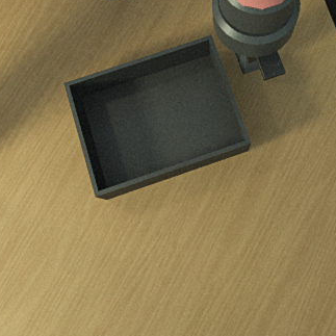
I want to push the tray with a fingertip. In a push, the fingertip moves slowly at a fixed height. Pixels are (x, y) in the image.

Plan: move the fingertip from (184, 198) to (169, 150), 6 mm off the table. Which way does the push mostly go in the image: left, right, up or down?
up

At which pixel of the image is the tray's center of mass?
(159, 119)

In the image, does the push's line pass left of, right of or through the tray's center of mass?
Through it

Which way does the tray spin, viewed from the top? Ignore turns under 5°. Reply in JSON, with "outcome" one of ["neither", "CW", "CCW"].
{"outcome": "neither"}
